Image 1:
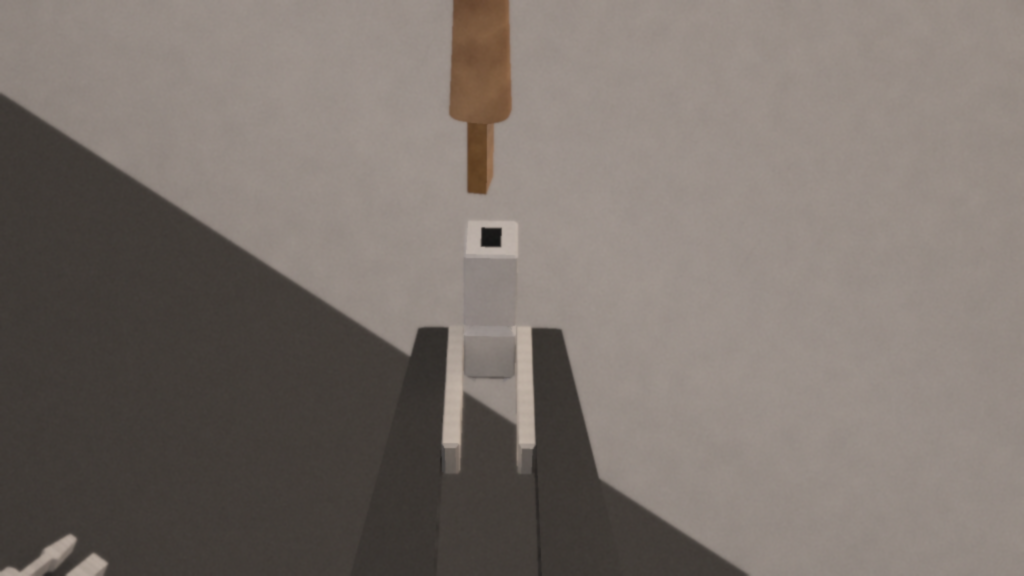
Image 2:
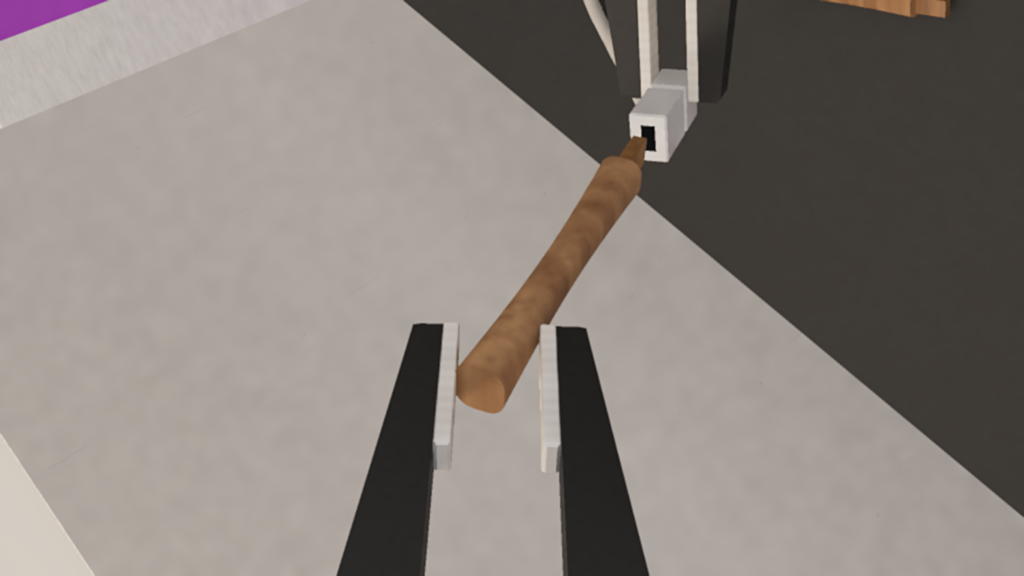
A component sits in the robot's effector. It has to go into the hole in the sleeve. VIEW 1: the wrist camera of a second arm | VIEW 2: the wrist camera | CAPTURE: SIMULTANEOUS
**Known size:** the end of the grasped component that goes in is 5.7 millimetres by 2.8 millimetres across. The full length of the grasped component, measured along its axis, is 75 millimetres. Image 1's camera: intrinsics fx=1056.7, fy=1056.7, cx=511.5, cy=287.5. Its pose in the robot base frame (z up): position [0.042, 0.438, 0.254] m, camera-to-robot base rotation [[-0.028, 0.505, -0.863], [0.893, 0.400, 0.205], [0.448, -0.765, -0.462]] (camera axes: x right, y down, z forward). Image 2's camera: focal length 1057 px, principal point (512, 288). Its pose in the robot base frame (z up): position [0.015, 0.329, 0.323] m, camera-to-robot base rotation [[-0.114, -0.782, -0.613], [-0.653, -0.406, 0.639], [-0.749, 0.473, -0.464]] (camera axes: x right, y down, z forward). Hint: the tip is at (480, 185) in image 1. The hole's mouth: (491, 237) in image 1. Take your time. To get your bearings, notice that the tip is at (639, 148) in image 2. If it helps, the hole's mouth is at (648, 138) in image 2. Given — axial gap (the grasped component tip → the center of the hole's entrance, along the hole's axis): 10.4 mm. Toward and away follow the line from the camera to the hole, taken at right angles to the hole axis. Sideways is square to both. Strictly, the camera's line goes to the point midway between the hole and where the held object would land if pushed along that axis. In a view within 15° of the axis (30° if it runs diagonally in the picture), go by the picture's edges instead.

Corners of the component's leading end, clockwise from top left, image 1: (474, 175), (493, 177), (486, 195), (466, 193)
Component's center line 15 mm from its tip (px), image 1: (480, 85)
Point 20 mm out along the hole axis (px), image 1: (492, 113)
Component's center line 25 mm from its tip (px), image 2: (596, 213)
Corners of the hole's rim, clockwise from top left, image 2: (640, 125), (655, 126), (656, 151), (642, 150)
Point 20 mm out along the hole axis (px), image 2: (616, 186)
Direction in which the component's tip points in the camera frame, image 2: [0.40, -0.57, 0.72]
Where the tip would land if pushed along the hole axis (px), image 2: (655, 124)
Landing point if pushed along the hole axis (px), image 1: (480, 248)

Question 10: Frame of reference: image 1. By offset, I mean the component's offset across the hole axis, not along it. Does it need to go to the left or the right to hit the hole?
right

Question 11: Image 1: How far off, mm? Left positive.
2 mm

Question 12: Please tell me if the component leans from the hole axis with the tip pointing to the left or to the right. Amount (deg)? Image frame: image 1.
0°

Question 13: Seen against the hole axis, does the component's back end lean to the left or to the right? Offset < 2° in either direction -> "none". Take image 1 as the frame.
none

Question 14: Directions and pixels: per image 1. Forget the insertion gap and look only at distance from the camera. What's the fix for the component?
Move it away from the camera.

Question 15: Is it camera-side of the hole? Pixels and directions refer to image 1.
Yes.

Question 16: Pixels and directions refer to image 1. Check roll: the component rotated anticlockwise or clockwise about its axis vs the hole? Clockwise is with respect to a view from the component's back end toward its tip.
Clockwise

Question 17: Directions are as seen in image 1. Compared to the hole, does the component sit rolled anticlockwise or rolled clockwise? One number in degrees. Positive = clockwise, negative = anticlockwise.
+9

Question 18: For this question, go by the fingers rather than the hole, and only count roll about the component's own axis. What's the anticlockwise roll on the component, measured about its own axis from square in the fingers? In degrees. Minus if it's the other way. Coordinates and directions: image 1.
0
